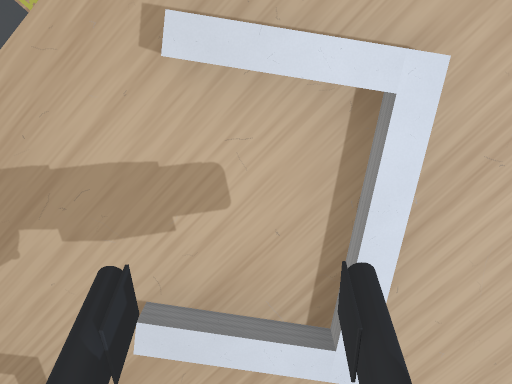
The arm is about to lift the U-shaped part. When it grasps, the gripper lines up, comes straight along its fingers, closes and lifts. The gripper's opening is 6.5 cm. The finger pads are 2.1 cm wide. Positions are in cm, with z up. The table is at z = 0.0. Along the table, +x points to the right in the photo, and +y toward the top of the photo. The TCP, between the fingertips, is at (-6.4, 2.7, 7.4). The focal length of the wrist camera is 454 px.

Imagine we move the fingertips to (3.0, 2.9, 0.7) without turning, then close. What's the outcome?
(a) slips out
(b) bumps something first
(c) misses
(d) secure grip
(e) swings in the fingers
b

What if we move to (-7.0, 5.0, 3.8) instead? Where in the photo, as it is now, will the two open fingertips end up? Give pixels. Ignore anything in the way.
(139, 191) and (310, 188)

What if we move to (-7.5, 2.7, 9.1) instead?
(76, 319) and (308, 316)

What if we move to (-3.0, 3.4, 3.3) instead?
(246, 227) and (410, 224)

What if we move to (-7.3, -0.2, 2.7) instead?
(148, 297) and (297, 296)

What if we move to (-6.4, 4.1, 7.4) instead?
(131, 249) and (341, 246)

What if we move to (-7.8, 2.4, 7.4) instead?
(91, 300) and (293, 297)
